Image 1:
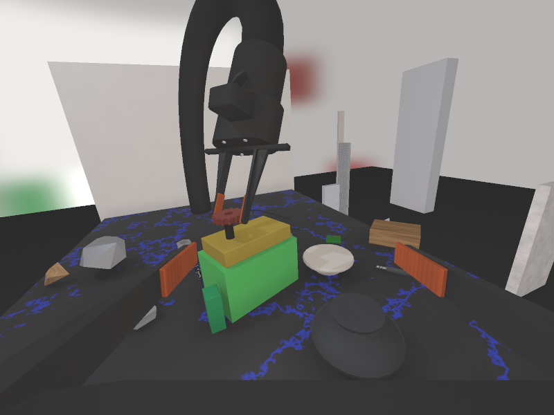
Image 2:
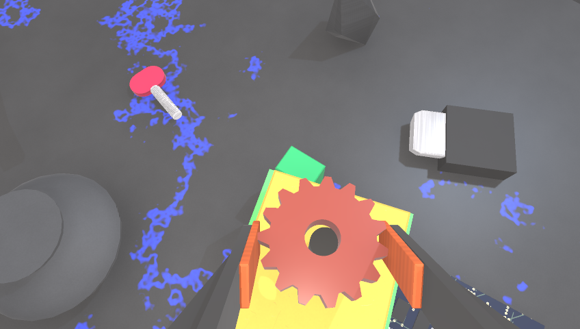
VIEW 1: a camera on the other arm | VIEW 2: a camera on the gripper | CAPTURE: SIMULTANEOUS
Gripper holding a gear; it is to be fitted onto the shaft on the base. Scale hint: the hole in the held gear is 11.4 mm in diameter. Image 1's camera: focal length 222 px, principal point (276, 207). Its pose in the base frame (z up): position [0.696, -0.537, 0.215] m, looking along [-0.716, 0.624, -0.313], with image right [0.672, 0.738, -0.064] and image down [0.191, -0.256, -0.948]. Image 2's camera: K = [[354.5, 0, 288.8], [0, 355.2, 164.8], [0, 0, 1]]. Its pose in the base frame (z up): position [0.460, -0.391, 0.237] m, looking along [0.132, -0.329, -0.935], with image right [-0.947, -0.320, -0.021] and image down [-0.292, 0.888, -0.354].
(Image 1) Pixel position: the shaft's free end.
(228, 225)
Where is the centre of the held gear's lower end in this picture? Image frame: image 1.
(229, 218)
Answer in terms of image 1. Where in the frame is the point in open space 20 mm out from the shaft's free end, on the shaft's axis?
(226, 210)
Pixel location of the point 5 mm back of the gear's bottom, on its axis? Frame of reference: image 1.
(228, 215)
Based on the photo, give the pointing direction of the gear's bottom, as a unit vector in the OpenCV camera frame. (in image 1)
[0.10, 0.94, 0.33]
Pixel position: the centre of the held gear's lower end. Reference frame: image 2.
(320, 241)
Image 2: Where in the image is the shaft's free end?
(325, 242)
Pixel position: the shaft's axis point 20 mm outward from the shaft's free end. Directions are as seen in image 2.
(330, 232)
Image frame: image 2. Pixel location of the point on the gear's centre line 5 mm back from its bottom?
(322, 238)
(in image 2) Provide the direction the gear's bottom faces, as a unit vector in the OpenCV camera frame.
[0.00, 0.39, 0.92]
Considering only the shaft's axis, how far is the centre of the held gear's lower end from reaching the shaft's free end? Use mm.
8.4 mm
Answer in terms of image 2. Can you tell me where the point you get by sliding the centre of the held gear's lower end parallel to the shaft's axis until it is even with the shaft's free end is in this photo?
(319, 245)
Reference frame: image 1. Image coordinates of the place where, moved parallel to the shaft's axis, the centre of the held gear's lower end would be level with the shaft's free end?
(230, 225)
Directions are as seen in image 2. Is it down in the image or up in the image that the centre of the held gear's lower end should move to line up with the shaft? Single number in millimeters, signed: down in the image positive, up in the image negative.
-0.9
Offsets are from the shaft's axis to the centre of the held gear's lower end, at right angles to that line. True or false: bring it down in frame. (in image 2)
False
